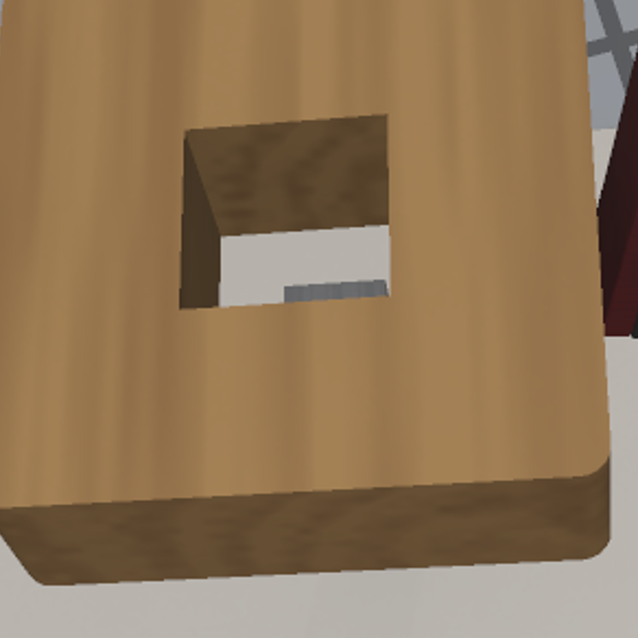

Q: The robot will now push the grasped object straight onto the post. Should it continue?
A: Yes. It's lined up and straight, so slide it straight on.
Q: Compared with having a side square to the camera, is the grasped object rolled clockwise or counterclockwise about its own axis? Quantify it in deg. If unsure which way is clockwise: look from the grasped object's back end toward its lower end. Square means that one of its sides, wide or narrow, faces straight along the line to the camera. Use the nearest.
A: 14° clockwise
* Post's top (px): [334, 328]
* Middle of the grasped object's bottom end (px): [313, 313]
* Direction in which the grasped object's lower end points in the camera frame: [0.14, 0.38, 0.92]
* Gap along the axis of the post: 1.8 mm
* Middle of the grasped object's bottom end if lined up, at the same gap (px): [331, 318]
